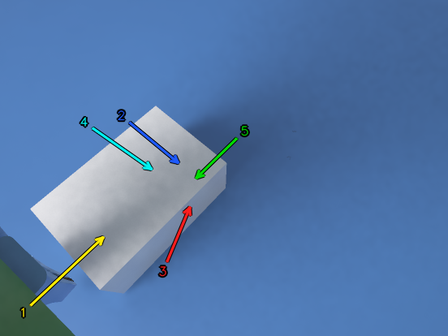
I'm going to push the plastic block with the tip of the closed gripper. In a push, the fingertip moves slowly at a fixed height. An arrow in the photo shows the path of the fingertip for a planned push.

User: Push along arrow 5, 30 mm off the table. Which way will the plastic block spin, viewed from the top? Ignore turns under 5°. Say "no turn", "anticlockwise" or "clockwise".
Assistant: clockwise
